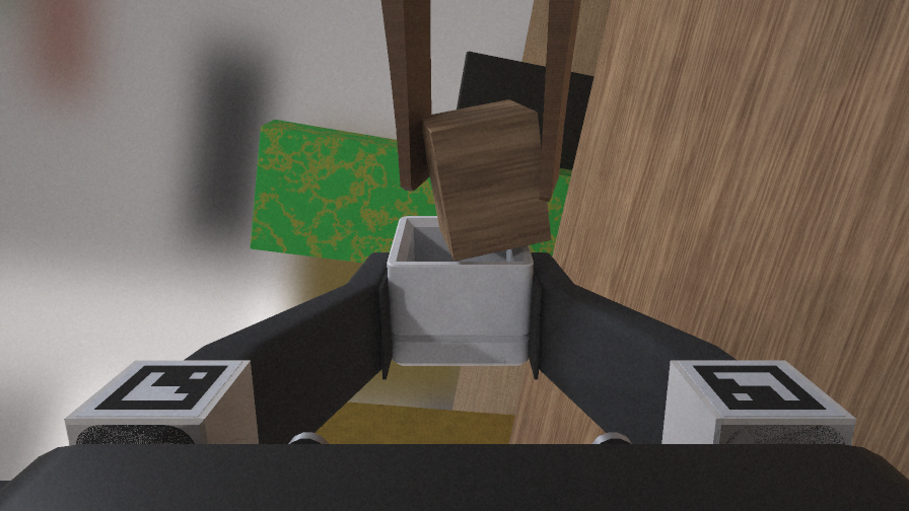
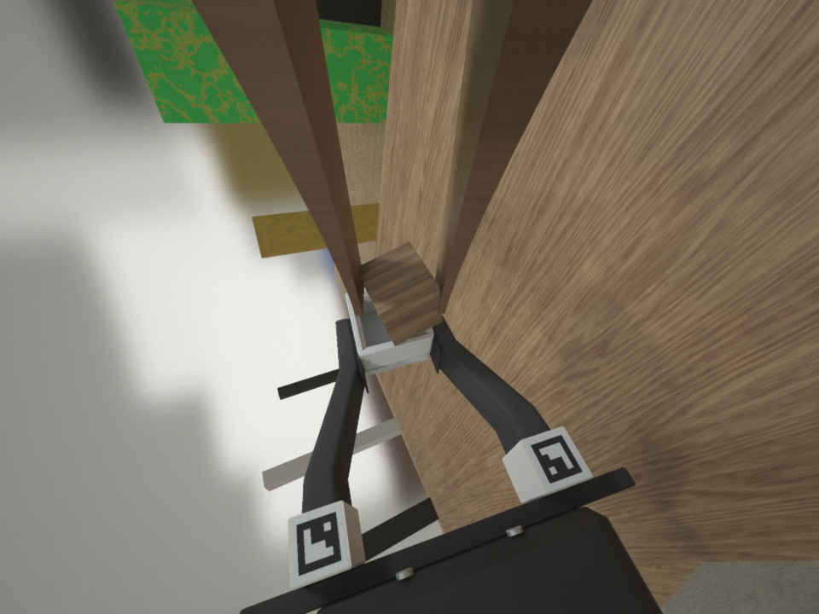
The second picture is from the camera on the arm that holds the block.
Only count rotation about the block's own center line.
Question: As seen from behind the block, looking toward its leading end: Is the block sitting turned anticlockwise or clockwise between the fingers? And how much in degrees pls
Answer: 25 deg anticlockwise
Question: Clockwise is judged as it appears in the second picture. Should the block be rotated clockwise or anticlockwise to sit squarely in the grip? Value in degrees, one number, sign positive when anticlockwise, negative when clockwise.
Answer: -25
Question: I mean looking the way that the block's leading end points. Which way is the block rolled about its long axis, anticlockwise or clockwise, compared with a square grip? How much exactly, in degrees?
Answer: 25 deg anticlockwise
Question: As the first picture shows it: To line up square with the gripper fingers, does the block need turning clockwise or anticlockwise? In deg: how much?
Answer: 25 deg clockwise
